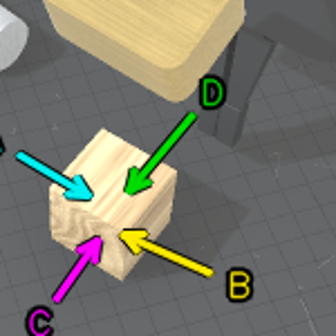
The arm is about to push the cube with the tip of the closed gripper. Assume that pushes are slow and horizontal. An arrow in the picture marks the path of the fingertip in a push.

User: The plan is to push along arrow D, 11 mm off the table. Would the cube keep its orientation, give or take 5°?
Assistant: Yes.
